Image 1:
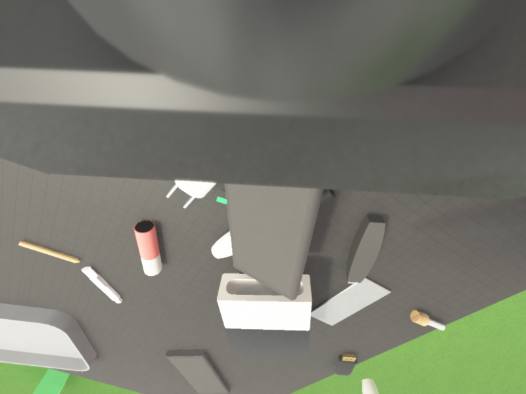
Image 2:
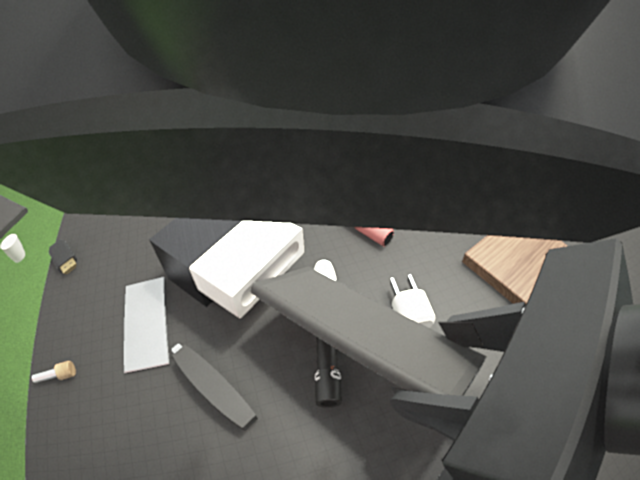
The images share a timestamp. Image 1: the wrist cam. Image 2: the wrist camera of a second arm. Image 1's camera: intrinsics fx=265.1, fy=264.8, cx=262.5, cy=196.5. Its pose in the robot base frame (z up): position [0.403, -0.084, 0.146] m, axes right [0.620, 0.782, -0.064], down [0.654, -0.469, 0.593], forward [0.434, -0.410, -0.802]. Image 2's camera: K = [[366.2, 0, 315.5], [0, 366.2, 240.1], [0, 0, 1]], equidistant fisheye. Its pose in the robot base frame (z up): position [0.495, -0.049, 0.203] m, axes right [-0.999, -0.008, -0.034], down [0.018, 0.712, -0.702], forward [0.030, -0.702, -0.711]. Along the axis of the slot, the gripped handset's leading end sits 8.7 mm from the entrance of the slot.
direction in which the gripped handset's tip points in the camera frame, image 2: [-0.75, -0.35, 0.57]
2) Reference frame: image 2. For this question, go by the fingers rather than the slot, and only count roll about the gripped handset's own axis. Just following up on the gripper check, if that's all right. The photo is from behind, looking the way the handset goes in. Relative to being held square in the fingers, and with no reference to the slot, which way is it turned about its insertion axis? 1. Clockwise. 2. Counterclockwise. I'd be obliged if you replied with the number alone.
1
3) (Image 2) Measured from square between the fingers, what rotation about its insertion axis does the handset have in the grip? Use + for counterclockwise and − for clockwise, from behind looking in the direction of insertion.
-28°
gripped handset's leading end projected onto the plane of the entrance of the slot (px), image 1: [265, 286]
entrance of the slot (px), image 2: [271, 272]
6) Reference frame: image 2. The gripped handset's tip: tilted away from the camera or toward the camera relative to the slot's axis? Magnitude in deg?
9° away
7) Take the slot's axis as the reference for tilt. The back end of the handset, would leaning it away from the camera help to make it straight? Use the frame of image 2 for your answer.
Yes
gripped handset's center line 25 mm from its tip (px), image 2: [313, 297]
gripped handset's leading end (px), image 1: [264, 278]
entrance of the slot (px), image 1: [264, 287]
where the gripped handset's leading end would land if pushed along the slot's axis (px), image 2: [271, 273]
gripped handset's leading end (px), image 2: [282, 279]
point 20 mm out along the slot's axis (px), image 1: [262, 269]
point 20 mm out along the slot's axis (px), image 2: [297, 286]
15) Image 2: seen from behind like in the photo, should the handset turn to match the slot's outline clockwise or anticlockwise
anticlockwise
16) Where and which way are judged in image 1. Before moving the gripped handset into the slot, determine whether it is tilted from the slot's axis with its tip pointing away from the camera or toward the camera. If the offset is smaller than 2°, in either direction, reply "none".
away
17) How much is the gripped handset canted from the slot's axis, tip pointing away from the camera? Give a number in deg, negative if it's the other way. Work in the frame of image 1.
8
